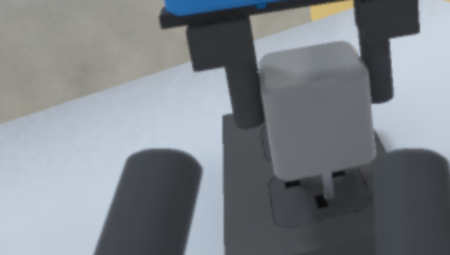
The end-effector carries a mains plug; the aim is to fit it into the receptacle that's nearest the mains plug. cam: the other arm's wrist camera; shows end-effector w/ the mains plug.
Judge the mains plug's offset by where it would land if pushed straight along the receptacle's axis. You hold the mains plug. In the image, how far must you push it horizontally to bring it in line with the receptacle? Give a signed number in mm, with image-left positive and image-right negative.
+3.8 mm

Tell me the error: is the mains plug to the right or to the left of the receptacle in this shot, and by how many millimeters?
To the right, 3.8 millimeters

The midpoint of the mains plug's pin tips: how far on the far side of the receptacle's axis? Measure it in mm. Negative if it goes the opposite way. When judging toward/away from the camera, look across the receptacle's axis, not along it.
0.3
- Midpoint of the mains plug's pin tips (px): [325, 184]
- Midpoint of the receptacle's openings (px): [318, 190]
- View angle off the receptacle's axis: 52°
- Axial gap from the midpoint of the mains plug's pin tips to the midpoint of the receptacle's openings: 2.7 mm
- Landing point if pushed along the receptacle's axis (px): [326, 189]
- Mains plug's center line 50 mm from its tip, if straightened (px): [313, 88]
